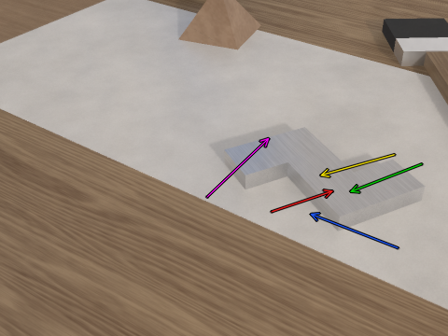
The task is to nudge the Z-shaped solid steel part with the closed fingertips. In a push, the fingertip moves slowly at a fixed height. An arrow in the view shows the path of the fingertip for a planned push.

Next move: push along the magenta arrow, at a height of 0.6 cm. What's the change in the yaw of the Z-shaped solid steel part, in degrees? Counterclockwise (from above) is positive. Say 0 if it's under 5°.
-37
